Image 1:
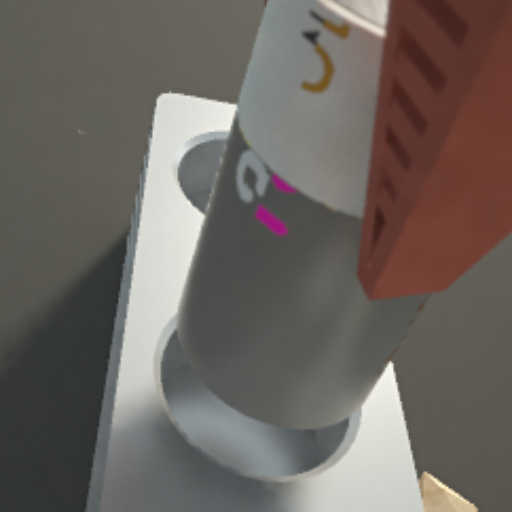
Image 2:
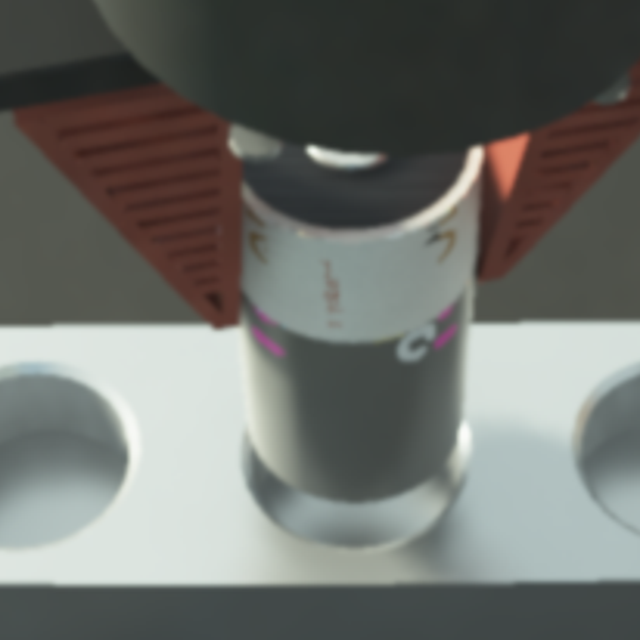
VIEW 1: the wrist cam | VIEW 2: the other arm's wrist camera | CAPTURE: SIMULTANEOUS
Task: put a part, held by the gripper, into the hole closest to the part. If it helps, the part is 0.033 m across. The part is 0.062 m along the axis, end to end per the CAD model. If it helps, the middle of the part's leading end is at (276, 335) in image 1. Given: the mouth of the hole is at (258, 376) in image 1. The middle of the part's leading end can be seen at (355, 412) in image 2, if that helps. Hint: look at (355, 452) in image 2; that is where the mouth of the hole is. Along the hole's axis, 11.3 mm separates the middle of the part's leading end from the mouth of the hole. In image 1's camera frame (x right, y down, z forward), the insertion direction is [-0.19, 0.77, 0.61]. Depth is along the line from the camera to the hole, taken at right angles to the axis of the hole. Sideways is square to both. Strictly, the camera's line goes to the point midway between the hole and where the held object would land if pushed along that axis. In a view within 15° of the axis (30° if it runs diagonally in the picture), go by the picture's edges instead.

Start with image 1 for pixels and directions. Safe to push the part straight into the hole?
Yes. It's lined up and straight, so guide it straight in.
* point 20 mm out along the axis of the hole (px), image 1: (292, 300)
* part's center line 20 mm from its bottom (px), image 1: (314, 248)
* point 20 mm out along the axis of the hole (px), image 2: (355, 379)
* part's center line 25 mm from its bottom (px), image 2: (354, 313)
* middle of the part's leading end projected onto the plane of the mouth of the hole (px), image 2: (355, 452)
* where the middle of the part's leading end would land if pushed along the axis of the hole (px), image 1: (258, 376)
